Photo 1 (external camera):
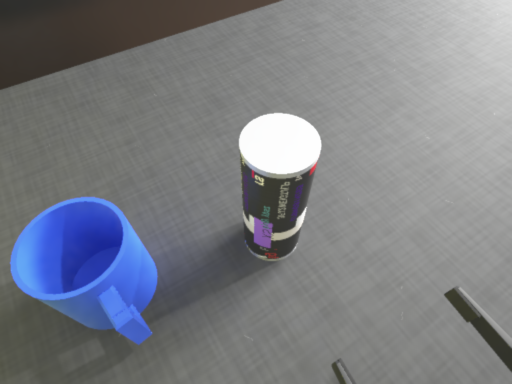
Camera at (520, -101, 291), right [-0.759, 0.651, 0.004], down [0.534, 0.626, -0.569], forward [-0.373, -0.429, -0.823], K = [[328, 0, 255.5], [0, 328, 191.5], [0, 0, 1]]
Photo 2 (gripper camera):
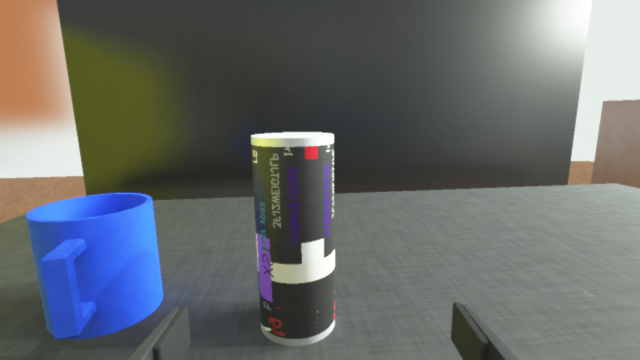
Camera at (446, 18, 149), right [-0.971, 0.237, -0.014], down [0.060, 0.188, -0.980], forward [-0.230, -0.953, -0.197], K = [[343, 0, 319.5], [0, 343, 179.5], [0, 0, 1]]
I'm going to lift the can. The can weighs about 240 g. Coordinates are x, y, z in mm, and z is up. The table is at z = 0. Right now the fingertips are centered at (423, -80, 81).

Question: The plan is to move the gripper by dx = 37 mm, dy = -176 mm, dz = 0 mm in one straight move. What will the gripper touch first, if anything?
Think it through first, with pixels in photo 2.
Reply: Path of the gripper's tip: (320, 322) to (222, 199)
Height above the table: 81 mm to 81 mm
After 110 mm, a finger hits the can at (314, 214).
Answer: The can
